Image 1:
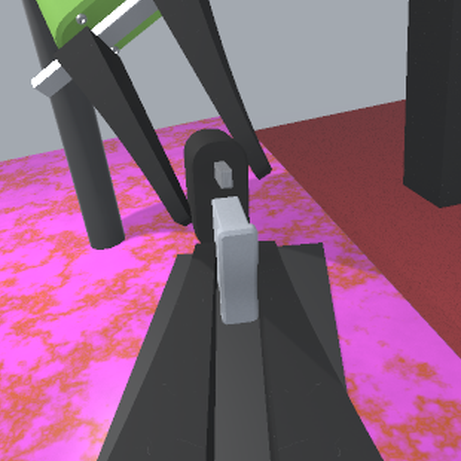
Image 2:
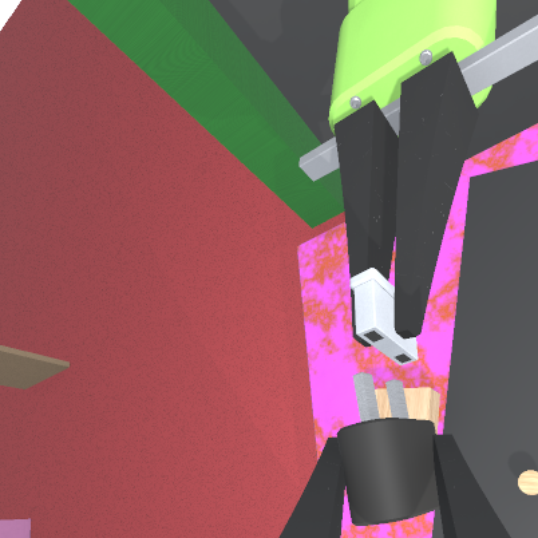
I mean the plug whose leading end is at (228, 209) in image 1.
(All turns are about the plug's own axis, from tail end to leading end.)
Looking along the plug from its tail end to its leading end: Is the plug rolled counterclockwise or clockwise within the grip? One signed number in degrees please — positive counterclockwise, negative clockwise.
31
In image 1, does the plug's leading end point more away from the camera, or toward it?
Toward
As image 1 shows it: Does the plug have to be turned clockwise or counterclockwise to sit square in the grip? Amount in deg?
31 deg counterclockwise
